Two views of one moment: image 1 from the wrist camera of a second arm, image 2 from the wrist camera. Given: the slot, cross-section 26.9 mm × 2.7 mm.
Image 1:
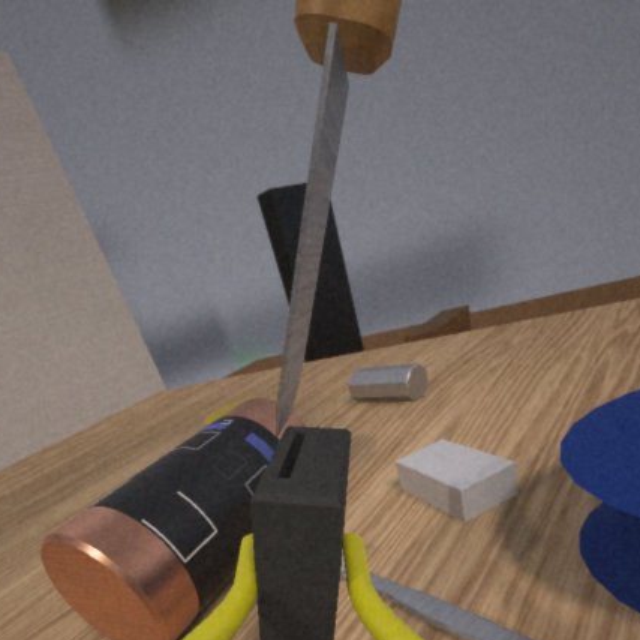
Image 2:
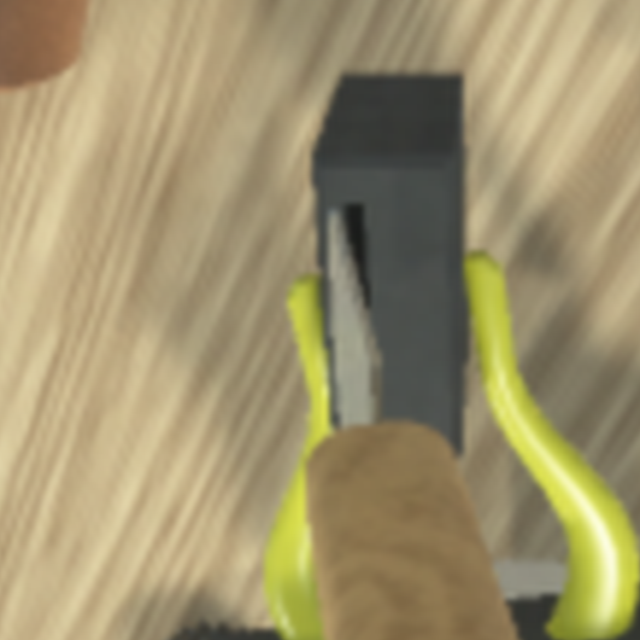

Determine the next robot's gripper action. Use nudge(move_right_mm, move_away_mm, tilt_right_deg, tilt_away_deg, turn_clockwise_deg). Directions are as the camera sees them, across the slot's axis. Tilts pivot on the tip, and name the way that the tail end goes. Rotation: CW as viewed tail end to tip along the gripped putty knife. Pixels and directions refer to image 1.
nudge(2.0, -4.4, -9, 1, -1)
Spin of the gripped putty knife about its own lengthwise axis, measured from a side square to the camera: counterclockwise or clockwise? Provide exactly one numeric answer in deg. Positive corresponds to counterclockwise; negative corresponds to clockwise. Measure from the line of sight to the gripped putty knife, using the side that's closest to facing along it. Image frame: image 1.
-8
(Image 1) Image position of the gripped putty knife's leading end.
(284, 422)
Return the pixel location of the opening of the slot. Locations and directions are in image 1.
(293, 452)
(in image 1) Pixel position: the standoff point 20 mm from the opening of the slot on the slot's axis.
(293, 360)
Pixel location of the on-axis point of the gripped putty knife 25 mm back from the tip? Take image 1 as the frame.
(303, 302)
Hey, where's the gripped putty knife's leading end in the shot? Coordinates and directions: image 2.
(333, 293)
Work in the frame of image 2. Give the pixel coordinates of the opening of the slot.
(359, 309)
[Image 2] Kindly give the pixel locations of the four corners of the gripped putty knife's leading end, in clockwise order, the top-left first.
(327, 222), (331, 222), (338, 360), (334, 360)
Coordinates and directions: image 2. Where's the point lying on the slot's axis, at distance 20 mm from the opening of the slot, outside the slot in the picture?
(347, 365)
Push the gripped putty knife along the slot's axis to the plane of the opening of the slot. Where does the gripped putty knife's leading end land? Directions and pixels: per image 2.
(336, 278)
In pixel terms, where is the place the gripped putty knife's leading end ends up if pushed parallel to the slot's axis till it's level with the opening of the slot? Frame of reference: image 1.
(284, 445)
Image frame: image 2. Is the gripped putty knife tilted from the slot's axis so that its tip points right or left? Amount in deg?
9° left
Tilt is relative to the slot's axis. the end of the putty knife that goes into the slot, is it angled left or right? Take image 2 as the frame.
left
